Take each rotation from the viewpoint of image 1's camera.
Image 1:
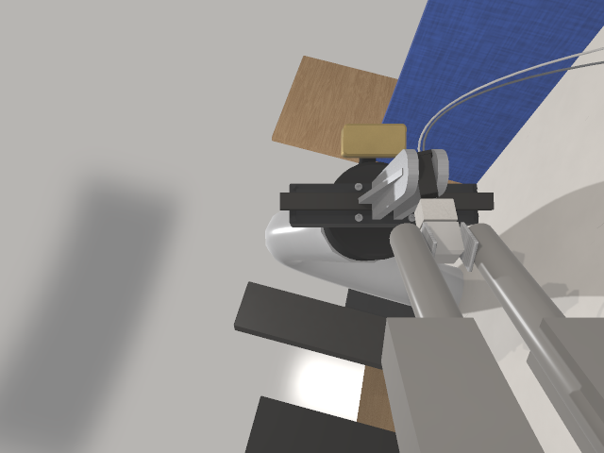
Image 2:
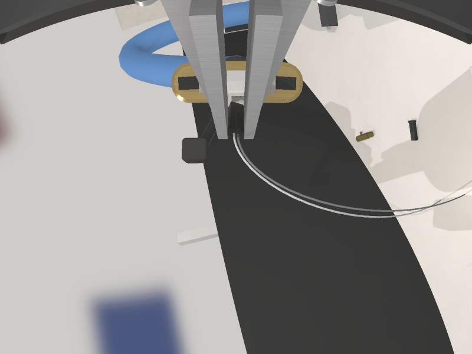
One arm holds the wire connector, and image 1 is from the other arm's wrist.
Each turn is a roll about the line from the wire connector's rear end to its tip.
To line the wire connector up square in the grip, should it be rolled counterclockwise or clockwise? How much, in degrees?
clockwise, 19°
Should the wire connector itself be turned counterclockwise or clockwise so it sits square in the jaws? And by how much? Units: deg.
clockwise, 19°
